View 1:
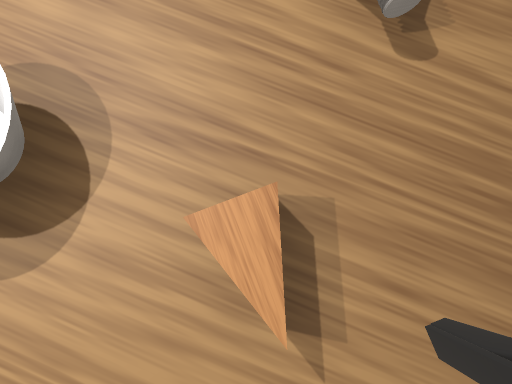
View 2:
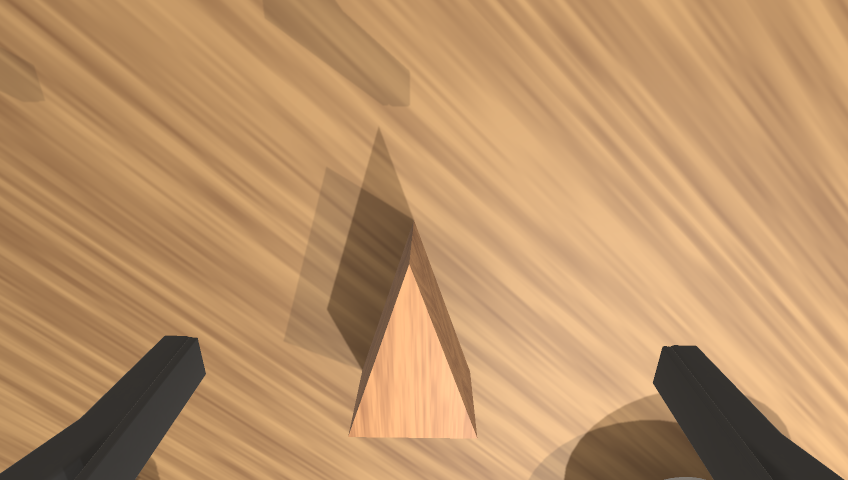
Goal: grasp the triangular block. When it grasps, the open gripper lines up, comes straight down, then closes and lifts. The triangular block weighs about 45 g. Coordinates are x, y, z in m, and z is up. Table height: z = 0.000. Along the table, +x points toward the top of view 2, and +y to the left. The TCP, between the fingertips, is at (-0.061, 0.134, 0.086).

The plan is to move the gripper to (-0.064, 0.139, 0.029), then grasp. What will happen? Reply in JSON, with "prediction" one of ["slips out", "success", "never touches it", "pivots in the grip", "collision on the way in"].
{"prediction": "success"}

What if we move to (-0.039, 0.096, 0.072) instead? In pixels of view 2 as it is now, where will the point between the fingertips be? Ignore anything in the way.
(587, 247)

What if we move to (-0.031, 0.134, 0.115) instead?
(426, 320)

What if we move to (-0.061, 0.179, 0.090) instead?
(226, 368)

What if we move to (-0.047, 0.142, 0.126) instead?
(367, 463)
